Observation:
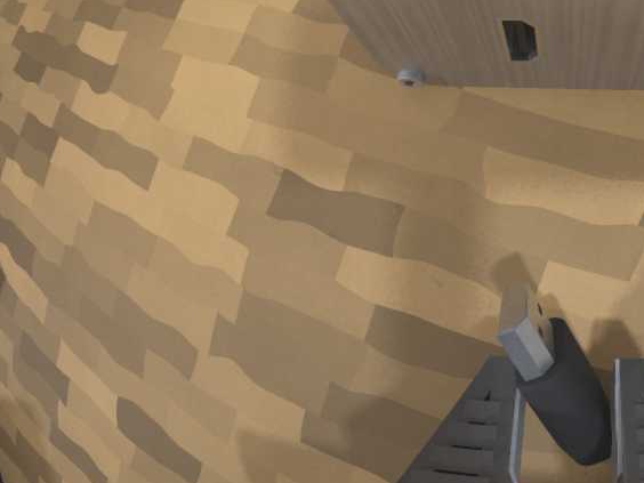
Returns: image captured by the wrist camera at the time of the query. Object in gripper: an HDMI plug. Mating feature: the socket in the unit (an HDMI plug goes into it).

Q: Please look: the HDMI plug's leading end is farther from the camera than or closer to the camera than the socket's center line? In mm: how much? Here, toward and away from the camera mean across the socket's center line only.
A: Closer, 0.2 mm
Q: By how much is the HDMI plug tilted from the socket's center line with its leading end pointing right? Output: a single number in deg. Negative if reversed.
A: -30
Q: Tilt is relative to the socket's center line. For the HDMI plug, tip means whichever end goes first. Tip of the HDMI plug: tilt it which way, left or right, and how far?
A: 30° to the right
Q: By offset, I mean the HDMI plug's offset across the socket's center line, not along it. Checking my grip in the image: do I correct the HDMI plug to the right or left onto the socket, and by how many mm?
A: Left, 0.9 mm
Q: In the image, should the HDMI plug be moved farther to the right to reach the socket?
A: No
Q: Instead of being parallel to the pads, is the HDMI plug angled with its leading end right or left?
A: Left
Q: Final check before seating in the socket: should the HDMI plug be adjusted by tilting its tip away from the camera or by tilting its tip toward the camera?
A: It should be adjusted by tilting its tip 27° away from the camera.
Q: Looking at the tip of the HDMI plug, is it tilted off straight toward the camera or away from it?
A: Toward
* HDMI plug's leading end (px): [512, 303]
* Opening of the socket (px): [521, 41]
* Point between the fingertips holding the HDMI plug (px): [568, 373]
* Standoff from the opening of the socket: 41.2 mm
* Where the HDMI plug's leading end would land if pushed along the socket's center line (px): [527, 41]
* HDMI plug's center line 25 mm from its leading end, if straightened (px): [506, 466]
